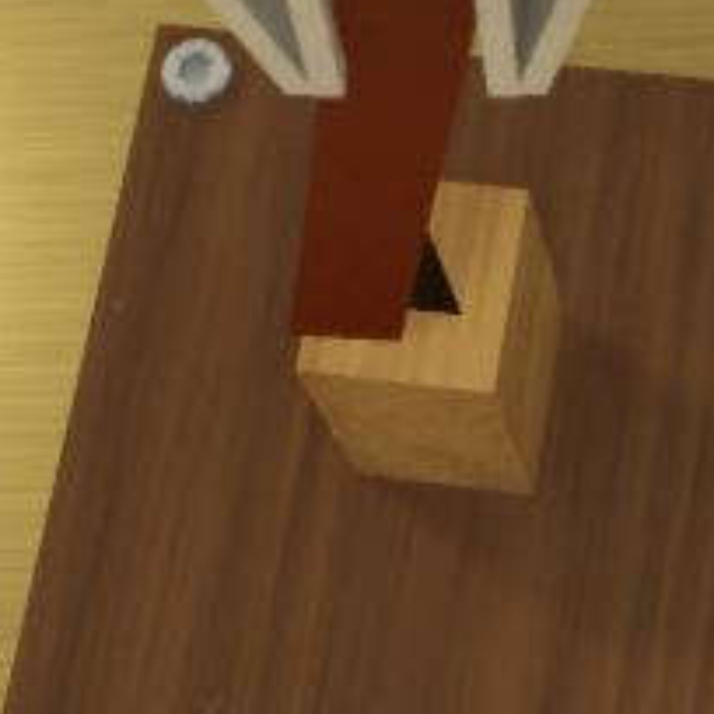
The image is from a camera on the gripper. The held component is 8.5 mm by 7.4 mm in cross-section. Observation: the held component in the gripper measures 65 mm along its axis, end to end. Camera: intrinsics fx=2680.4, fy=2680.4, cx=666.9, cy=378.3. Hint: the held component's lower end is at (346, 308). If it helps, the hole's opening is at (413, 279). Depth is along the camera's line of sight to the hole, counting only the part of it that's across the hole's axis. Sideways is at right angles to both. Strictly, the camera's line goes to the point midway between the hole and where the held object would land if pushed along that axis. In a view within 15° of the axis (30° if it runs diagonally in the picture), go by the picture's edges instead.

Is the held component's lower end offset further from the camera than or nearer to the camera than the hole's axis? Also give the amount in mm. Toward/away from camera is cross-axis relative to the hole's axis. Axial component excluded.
5.4 mm nearer

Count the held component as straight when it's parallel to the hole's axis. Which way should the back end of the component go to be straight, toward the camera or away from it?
Away from the camera, by 6°.

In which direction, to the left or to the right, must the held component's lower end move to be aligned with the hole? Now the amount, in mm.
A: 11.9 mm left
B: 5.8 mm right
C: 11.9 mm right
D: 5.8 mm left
B

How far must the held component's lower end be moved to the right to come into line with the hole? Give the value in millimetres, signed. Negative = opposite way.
5.8

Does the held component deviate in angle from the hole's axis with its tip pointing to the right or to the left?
left

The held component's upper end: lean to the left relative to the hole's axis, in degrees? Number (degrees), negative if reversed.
-12

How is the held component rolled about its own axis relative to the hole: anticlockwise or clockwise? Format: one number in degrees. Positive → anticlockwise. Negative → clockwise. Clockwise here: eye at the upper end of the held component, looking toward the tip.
8

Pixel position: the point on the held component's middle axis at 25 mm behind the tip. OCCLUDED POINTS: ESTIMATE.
(369, 182)

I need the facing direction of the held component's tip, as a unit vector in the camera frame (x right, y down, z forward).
[-0.17, 0.32, 0.93]

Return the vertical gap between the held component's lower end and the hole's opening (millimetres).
12.6

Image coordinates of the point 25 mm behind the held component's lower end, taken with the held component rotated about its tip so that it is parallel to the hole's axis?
(280, 179)

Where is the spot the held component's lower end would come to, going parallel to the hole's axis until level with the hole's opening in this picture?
(374, 363)
